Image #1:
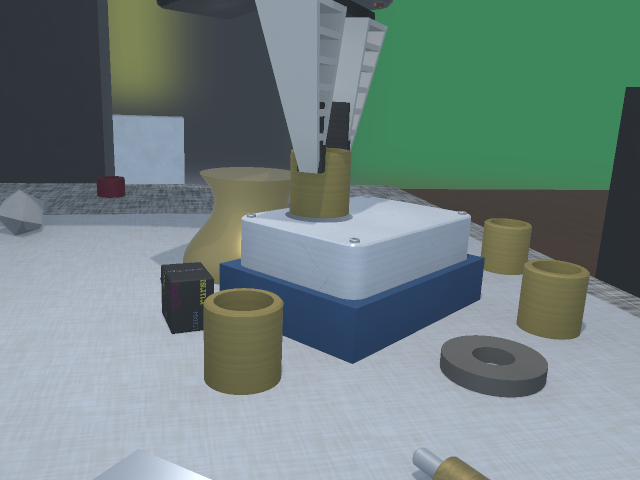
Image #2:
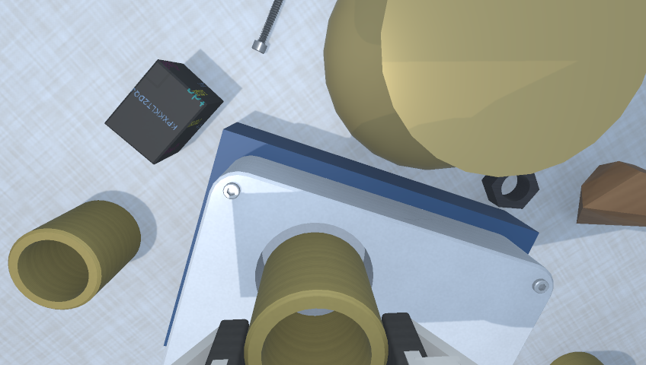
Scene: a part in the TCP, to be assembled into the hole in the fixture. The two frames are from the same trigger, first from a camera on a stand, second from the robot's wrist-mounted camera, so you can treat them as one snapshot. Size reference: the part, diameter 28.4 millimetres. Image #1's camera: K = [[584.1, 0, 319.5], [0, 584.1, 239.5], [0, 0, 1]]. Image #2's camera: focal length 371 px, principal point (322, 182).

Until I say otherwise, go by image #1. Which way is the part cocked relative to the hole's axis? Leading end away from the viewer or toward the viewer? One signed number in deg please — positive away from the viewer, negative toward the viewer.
0
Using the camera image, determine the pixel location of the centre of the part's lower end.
(319, 212)
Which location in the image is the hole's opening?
(319, 215)
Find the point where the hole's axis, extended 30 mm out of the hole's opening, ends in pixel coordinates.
(321, 152)
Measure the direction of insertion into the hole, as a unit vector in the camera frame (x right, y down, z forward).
[-0.04, 0.97, 0.24]
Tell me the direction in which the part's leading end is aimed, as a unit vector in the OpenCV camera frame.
[-0.03, 0.97, 0.24]
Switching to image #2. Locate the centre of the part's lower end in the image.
(314, 281)
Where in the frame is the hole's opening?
(314, 278)
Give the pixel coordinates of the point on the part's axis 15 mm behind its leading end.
(315, 313)
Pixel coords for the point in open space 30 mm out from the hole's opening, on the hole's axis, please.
(316, 354)
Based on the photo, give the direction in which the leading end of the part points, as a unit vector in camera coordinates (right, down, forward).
[-0.04, -0.24, 0.97]
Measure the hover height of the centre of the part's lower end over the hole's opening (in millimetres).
1.6
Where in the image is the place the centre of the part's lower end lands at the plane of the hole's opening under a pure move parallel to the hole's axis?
(314, 278)
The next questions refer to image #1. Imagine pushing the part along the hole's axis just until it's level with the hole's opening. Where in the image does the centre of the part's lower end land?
(319, 215)
